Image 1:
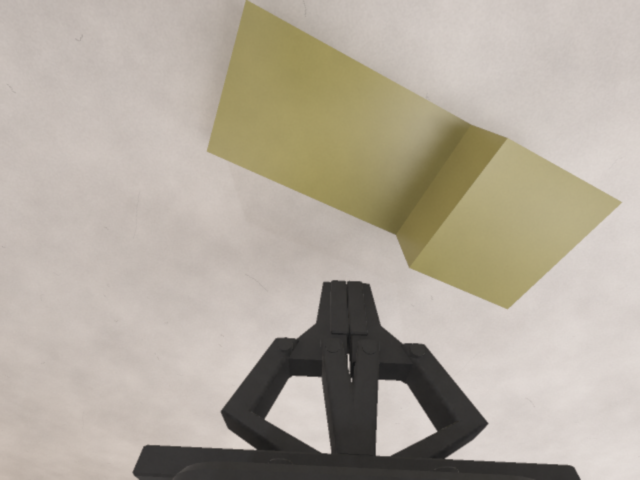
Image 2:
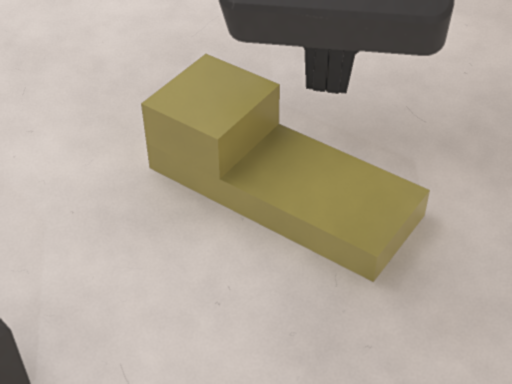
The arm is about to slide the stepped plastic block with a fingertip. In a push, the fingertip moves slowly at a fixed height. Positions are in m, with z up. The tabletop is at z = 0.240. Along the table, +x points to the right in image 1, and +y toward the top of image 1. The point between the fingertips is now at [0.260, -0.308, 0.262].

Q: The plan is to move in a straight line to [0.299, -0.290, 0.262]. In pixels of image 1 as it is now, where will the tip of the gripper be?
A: [449, 257]

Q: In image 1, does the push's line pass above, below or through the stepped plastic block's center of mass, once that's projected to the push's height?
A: Below it

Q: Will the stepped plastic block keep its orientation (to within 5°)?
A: No.
